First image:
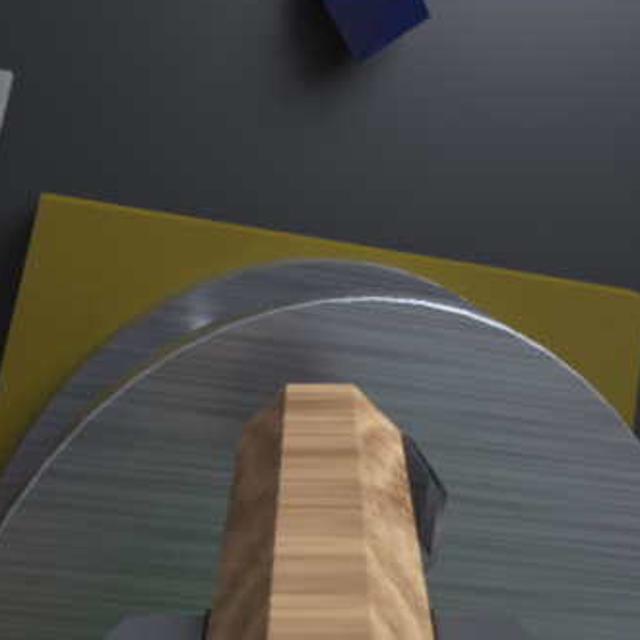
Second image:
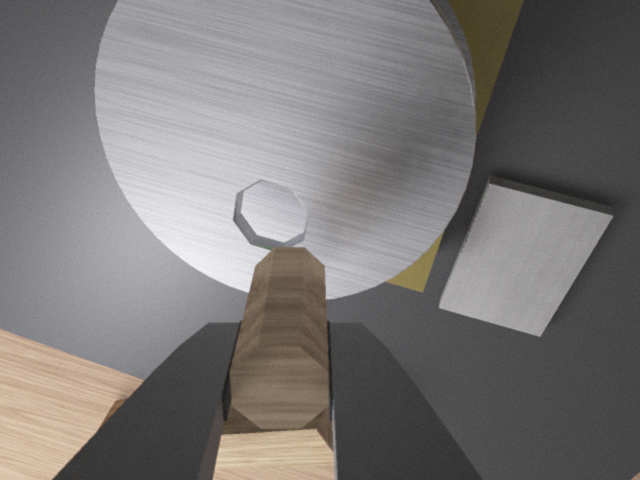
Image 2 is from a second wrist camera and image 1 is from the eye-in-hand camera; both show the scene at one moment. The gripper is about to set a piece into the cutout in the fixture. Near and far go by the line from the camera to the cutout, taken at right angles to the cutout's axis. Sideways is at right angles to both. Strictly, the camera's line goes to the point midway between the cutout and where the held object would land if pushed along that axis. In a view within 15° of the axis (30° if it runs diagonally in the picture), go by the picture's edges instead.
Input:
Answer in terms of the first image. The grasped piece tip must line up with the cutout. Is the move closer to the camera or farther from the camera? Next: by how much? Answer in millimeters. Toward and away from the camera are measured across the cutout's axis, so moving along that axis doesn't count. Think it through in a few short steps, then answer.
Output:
The first image: tip at x=320, y=464, cutout at x=365, y=519
The second image: tip at x=290, y=279, cutout at x=270, y=217
Let g be the gap along the axis, d the offset away from the first image's camera, and s the offset to the right in the first image
s ≈ -1.5 mm
In the first image it looks -8.7 mm out along the axis: 0.46 g + 0.89 d + 0.01 s = -8.7
In the second image it looks 12.8 mm out along the axis: 0.52 g - 0.39 d + 0.76 s = 12.8
Solving: g = 14.0 mm, d = -17.0 mm
Final answer: 17.0 mm farther

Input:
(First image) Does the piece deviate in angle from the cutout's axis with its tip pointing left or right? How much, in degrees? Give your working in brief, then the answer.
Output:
Tip at x=320, y=464
30 mm back along its center line: x=320, y=613
If it were straight, that would be at x=382, y=572
The difference has a component of 75.7 px left
At about 9.86 px/mm, that's 75.7 / 9.86 = 7.7 mm
Its rear end leans asin(7.7 / 30) = 15° that way, so its tip points right
Final answer: 15° right

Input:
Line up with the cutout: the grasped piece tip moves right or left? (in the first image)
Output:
right

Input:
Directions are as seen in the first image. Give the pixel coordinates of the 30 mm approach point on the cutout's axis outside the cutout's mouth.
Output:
x=430, y=627

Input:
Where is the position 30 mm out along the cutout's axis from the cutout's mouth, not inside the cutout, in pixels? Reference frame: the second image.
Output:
x=240, y=263

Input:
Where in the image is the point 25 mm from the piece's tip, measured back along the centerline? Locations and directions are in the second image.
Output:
x=286, y=317

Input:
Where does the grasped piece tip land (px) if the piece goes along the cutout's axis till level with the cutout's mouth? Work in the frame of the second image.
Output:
x=301, y=257

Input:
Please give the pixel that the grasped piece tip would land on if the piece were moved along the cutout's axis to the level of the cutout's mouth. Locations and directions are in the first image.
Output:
x=299, y=428
